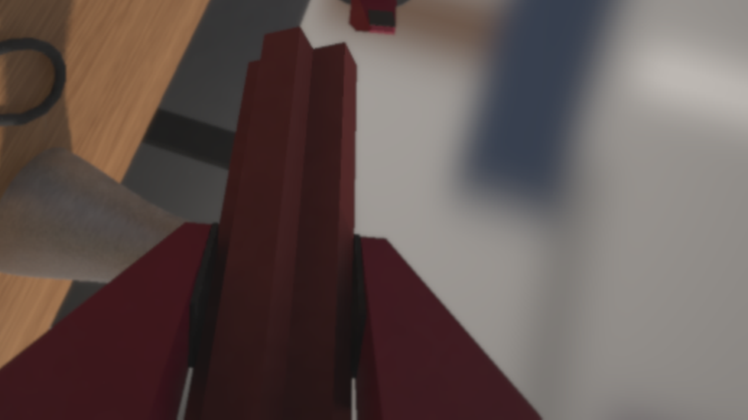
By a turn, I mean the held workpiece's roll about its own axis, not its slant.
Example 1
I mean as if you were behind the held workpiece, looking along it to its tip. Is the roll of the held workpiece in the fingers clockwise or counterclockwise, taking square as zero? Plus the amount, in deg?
Counterclockwise, 25.7 degrees
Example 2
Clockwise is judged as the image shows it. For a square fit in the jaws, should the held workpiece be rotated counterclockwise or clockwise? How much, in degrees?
Clockwise, 25.7 degrees
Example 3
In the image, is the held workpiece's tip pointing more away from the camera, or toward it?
Away
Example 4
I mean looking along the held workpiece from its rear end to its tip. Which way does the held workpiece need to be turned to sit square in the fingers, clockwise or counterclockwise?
Clockwise
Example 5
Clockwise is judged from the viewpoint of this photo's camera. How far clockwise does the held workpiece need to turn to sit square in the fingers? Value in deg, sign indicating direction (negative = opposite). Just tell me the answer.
25.7
